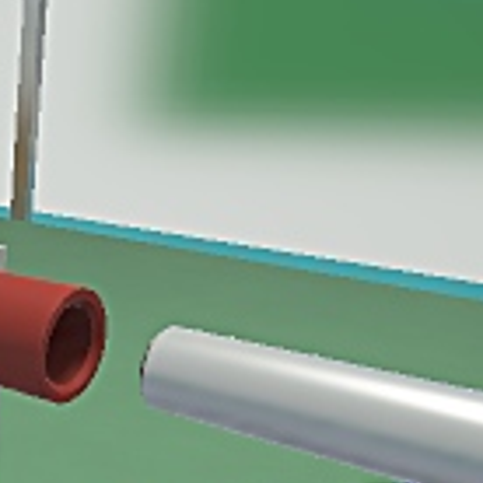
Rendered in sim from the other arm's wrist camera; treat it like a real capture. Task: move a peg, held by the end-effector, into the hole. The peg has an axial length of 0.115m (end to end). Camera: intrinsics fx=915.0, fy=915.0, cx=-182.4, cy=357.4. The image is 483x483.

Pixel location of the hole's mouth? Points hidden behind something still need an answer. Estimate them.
(74, 346)
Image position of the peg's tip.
(158, 366)
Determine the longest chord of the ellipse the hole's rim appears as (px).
83 px
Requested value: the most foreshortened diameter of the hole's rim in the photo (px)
44 px
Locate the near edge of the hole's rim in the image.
(52, 341)
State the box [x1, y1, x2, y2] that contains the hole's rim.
[49, 306, 97, 386]
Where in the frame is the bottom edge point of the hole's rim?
(63, 386)
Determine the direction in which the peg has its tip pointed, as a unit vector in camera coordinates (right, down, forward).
[-0.66, -0.22, 0.72]
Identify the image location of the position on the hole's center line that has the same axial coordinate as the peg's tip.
(158, 367)
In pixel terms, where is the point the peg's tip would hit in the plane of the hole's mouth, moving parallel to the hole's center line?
(74, 345)
